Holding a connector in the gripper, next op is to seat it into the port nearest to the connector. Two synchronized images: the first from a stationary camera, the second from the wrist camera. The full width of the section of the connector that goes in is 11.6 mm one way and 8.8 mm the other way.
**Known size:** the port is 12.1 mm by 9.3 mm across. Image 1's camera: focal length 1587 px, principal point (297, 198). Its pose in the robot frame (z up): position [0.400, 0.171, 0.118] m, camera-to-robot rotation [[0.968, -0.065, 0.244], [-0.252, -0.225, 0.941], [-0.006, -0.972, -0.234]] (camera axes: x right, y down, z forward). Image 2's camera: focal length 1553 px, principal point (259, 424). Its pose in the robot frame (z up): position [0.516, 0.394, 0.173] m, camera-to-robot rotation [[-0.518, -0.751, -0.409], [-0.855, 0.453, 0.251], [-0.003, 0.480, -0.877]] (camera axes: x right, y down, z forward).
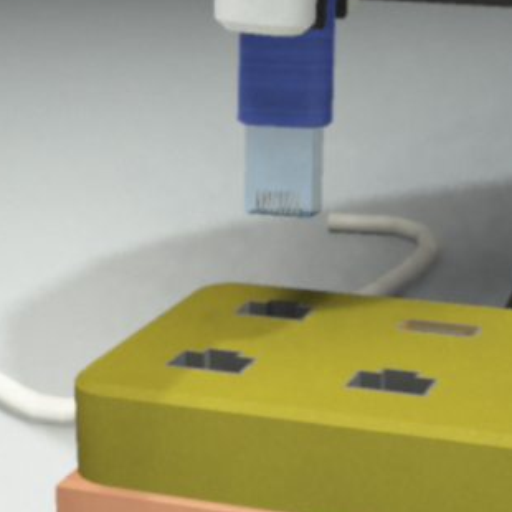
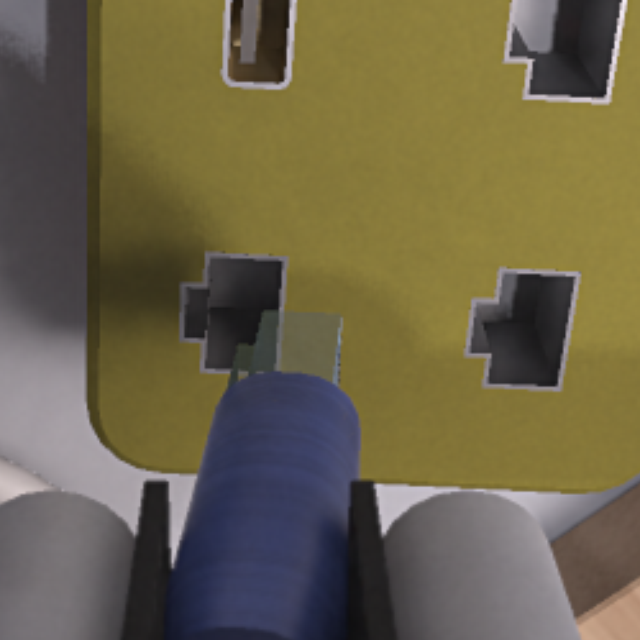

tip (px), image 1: (283, 212)
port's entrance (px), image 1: (274, 310)
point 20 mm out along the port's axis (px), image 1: (273, 199)
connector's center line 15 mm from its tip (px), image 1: (284, 124)
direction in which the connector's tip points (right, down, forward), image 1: [-0.02, 0.99, 0.14]
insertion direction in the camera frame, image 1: [0.01, 0.97, 0.23]
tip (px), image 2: (301, 372)
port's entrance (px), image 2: (243, 315)
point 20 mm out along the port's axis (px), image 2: (240, 411)
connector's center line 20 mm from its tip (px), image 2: (281, 491)
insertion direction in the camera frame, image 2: [0.00, -0.48, 0.88]
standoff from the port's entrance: 19 mm
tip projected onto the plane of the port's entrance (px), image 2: (297, 283)
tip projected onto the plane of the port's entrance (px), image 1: (283, 321)
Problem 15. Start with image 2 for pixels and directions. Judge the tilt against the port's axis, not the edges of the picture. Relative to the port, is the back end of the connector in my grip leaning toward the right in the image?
No
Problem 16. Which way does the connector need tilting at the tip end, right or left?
Left
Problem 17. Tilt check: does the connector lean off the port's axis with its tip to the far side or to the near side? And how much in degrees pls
0°
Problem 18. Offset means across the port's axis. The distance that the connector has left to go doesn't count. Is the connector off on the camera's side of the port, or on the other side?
the camera's side
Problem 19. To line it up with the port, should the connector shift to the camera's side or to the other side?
the other side
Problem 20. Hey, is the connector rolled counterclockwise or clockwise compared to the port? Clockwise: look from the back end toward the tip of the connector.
counterclockwise
